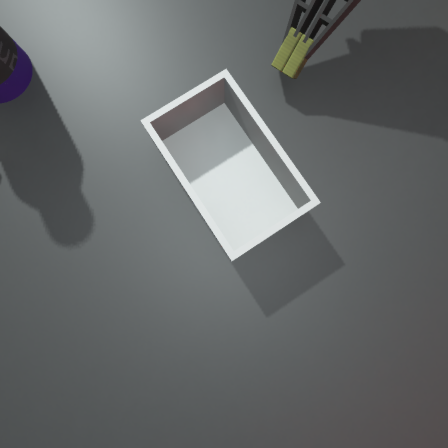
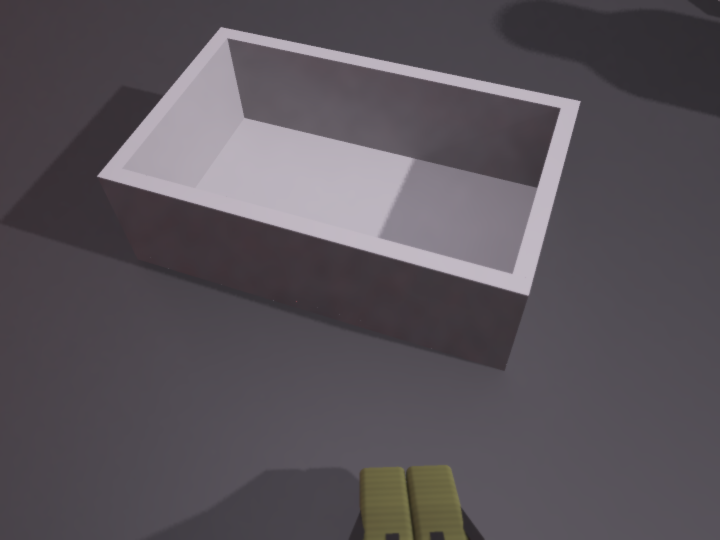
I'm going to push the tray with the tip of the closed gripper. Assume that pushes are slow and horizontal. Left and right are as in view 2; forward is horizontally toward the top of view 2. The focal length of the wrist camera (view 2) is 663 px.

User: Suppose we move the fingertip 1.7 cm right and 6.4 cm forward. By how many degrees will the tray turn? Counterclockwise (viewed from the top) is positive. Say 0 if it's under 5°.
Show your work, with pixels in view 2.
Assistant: The push goes from [406, 512] to [466, 243].
In view 2, it goes mostly up.
The center of mass is at [350, 193]. Projected to the push's height, it's at [350, 200].
The push's line passes right of the center of mass.
Pushing up, right of the center of mass, turns it counterclockwise.
Answer: 25

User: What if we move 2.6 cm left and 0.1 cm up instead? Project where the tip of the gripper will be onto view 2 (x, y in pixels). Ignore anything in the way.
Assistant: [268, 511]

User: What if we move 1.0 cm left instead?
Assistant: [354, 512]

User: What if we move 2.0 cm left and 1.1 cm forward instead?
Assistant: [305, 456]

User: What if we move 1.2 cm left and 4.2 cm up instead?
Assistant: [328, 422]

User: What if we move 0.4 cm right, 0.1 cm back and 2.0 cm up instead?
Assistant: [437, 483]
